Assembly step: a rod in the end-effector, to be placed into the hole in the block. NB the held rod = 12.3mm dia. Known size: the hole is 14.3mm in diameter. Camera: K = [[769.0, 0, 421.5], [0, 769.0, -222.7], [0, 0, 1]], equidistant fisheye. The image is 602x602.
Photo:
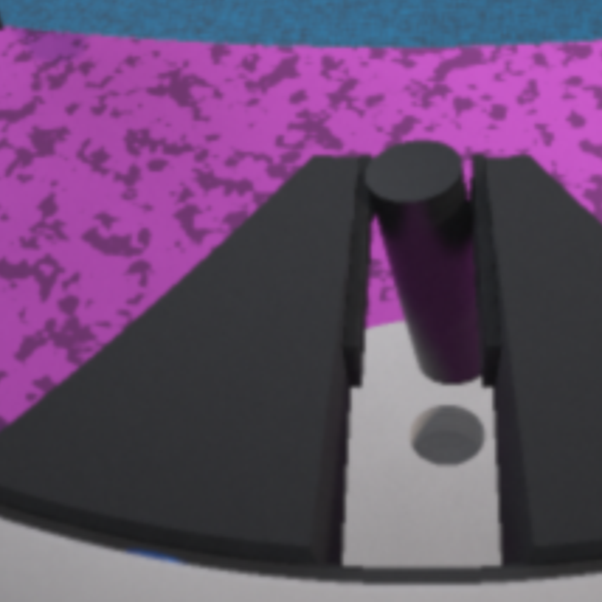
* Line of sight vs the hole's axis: 24 degrees
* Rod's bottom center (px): [456, 355]
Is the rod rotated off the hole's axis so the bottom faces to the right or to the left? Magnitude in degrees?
9 degrees right
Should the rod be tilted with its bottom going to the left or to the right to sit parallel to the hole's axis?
Left
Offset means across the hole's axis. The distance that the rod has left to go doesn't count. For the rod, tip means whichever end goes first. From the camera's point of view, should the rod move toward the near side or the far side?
Toward the far side.
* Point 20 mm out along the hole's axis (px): [449, 390]
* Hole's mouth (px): [447, 434]
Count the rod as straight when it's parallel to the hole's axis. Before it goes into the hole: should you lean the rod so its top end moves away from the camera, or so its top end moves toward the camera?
toward
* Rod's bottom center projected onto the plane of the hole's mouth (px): [450, 442]
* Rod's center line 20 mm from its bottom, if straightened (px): [460, 286]
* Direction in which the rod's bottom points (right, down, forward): [0.15, 0.97, 0.19]
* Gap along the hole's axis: 36.1 mm
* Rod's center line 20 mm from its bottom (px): [437, 276]
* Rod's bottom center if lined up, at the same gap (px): [452, 346]
